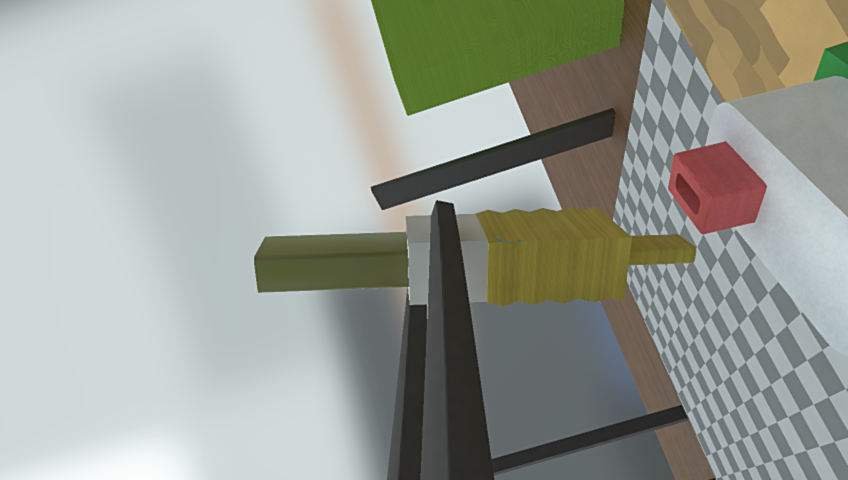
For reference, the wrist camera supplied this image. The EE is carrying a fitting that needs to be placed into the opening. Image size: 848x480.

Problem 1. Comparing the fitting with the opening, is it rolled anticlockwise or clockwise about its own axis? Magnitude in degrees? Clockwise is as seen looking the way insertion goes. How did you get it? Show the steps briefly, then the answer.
Across its tip, its midline runs from (684, 255) to (687, 240)
Matched to the opening, that would run from (683, 253) to (688, 242)
So it's rolled about 24° anticlockwise
=> 24° anticlockwise
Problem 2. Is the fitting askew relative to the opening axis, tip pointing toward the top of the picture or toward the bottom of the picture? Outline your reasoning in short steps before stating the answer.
Tip at (685, 248)
50 mm back along its center line: (479, 255)
If it were straight, that would be at (483, 296)
The difference has a component of 40.5 px toward the top of the picture
At about 4.22 px/mm, that's 40.5 / 4.22 = 9.6 mm
Its rear end leans asin(9.6 / 50) = 11° that way, so its tip points toward the bottom of the picture
=> Down
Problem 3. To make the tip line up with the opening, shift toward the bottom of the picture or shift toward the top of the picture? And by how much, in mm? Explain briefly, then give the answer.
Tip at (685, 248), opening at (687, 193)
Gap along the axis ≈ 3.8 mm
Pushed straight in, it lands at (701, 244)
Its miss has a component of 52.8 px toward the bottom of the picture
Scale that way ≈ 4.16 px/mm
Offset = 52.8 / 4.16 = 12.7 mm
=> 12.7 mm up
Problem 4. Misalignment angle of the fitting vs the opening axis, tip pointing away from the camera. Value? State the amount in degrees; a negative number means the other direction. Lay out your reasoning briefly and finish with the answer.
If it were straight, the fitting would be seen about 66° from end-on
It's seen about 63° from end-on
Its rear end leans 66 - 63 = 3° nearer to the camera, so its tip points further from the camera
=> 3
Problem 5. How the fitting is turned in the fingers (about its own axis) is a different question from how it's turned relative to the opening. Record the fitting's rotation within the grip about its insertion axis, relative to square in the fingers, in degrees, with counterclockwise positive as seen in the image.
+25°
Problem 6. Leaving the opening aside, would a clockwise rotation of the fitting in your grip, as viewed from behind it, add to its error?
No
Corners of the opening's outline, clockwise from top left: (677, 170), (701, 200), (697, 217), (674, 187)
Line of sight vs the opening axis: 65°
